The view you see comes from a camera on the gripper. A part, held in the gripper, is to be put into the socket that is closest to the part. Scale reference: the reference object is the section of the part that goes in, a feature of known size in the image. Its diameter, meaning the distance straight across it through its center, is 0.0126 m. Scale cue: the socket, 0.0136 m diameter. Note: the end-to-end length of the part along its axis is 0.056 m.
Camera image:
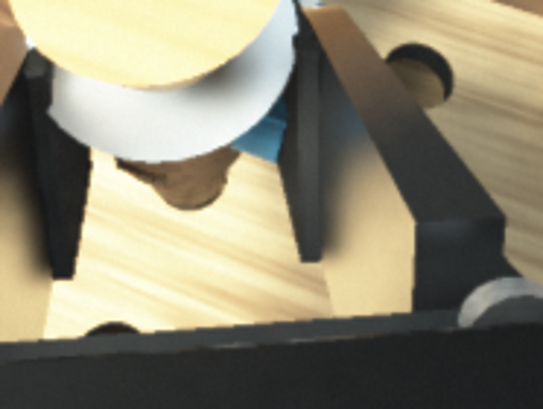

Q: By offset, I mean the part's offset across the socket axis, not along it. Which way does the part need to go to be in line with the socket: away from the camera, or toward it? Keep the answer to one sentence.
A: It needs to go away from the camera.

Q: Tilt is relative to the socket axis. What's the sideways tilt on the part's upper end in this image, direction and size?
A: Left, 1.5°

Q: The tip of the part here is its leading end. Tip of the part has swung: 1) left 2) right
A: 2

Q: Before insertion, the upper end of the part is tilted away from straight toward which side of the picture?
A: Left
